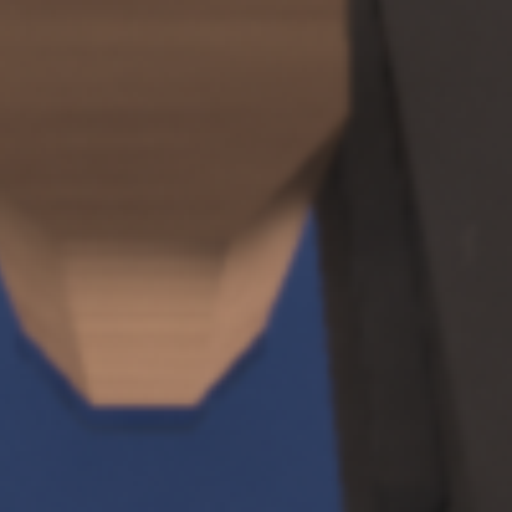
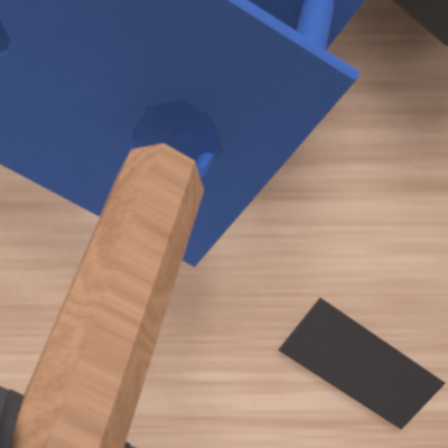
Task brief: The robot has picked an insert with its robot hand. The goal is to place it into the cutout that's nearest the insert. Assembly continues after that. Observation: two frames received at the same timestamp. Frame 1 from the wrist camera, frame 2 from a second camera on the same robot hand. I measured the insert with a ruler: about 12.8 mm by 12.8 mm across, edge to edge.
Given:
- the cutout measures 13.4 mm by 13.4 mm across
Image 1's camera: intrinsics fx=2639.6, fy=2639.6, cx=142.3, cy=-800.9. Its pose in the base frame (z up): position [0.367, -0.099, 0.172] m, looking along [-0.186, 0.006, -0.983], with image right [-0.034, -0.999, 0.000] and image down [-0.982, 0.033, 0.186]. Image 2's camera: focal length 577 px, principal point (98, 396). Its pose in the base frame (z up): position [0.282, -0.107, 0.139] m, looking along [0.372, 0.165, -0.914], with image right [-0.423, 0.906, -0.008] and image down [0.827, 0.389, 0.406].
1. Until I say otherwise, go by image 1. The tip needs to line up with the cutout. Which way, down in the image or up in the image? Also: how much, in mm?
0.0 mm
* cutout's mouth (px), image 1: (140, 295)
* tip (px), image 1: (142, 275)
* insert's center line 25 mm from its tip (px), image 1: (142, 211)
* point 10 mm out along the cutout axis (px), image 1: (139, 275)
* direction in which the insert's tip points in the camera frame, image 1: [0.00, 0.47, 0.88]
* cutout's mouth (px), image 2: (175, 142)
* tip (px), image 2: (160, 182)
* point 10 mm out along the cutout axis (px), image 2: (161, 182)
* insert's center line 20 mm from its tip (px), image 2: (126, 275)
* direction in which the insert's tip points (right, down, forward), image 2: [0.29, -0.83, 0.48]
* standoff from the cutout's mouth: 10.1 mm
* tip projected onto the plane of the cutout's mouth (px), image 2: (175, 142)
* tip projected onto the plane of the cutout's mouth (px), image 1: (142, 295)
